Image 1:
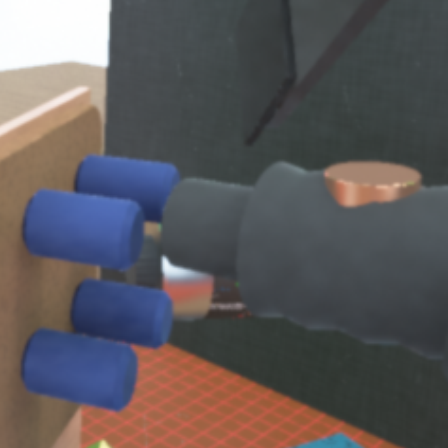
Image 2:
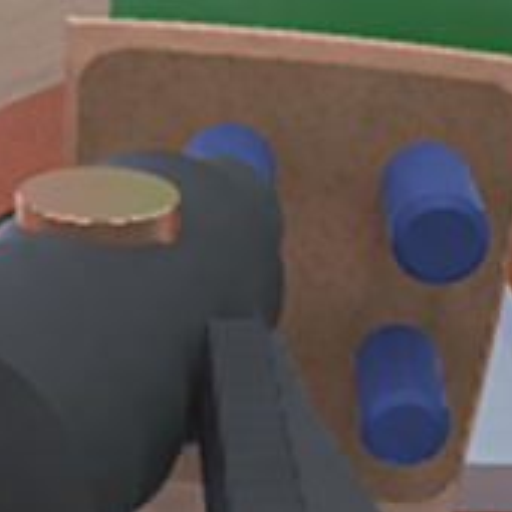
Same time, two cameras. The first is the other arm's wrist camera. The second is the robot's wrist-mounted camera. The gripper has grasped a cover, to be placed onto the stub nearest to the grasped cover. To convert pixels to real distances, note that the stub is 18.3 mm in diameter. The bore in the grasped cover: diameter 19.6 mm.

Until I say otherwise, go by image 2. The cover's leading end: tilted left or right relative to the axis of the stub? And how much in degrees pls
Right, 16.3°
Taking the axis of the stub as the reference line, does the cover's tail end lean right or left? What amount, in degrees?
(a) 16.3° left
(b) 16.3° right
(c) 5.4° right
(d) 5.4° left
a
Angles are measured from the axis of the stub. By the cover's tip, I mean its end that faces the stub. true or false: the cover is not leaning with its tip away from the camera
false
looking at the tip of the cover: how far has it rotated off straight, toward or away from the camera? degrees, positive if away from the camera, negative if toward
+2.2°
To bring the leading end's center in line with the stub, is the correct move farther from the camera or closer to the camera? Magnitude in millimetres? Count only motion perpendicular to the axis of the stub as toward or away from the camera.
Farther, 5.7 mm
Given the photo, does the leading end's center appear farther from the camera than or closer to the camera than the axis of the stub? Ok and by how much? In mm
Closer, 5.7 mm
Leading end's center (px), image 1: (183, 222)
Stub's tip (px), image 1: (137, 237)
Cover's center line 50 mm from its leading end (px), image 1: (381, 259)
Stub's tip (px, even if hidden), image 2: (220, 221)
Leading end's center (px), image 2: (218, 219)
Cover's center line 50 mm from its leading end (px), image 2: (86, 344)
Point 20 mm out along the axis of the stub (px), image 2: (212, 272)
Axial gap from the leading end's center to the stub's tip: 11.9 mm
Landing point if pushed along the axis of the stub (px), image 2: (222, 192)
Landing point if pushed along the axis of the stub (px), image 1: (138, 216)
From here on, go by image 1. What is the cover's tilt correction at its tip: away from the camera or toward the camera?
The tip needs 16.3° toward the camera.
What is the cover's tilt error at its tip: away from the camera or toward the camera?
The tip is off by 16.3° away from the camera.
